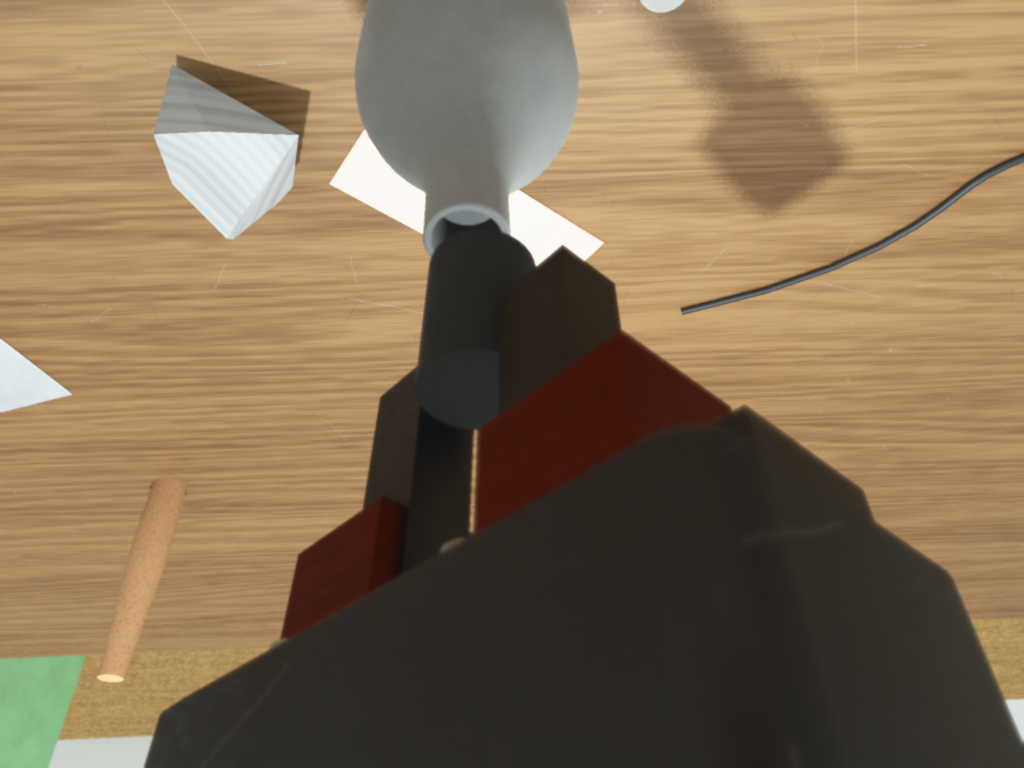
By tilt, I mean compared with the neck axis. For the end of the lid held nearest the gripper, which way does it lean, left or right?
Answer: left
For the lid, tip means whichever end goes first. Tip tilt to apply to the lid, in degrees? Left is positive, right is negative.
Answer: +2°
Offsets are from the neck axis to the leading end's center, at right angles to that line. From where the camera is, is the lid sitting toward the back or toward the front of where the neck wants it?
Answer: back
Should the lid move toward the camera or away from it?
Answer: toward
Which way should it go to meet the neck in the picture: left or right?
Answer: Left
